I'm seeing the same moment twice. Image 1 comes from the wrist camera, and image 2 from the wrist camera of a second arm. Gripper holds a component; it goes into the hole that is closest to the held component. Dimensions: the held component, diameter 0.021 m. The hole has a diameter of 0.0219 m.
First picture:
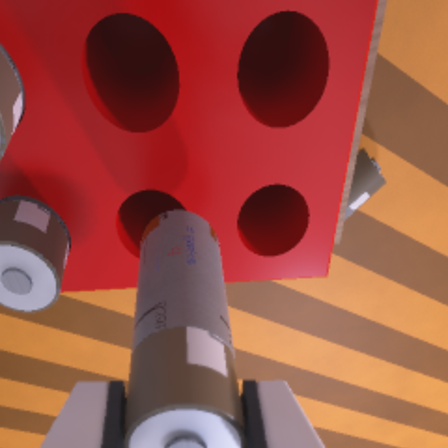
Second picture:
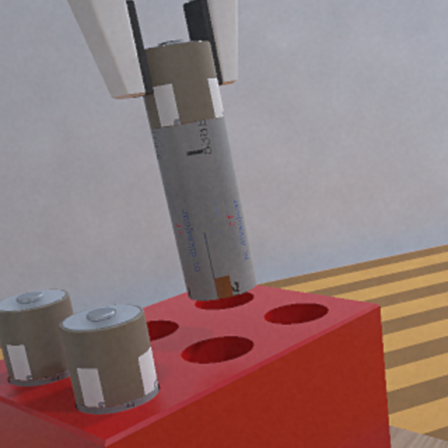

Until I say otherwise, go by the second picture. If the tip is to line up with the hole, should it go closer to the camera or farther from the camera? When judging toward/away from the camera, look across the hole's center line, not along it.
Closer

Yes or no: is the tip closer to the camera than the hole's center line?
No

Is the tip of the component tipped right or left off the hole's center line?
Right

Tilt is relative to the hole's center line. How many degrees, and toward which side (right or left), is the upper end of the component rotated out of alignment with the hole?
3.3° to the left

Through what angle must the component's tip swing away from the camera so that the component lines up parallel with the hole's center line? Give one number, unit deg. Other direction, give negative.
2.4
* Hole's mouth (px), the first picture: [154, 228]
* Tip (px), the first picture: [180, 250]
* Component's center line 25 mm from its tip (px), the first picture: [182, 301]
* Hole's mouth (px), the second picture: [217, 349]
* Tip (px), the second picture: [223, 290]
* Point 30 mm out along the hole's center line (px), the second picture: [202, 252]
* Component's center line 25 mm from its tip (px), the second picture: [205, 209]
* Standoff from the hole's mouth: 16 mm
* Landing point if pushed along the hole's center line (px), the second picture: [230, 339]
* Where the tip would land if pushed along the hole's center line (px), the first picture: [178, 219]

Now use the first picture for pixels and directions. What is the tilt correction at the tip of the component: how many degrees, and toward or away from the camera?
3.9° toward the camera

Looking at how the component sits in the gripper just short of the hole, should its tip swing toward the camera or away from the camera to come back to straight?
Its tip should swing 3.9° toward the camera.
